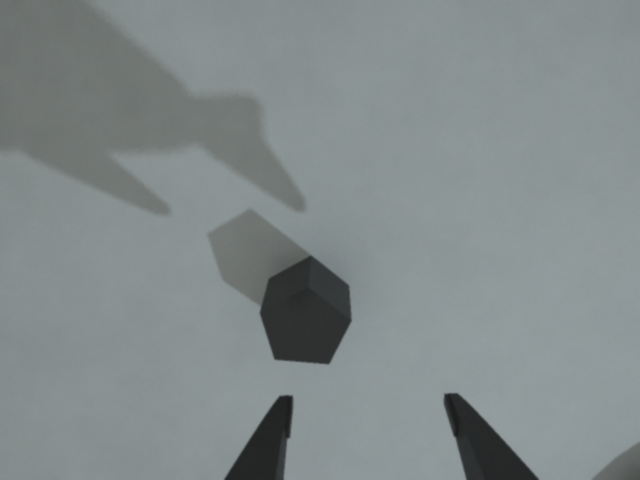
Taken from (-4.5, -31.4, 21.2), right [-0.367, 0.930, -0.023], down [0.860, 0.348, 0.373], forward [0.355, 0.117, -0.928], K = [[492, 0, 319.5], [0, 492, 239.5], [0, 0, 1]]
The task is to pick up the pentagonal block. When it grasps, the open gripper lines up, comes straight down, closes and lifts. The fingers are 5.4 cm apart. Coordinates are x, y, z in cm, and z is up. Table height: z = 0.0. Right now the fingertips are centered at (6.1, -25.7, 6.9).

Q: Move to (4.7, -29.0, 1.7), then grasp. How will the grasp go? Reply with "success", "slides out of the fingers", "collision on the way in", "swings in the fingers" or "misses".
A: slides out of the fingers
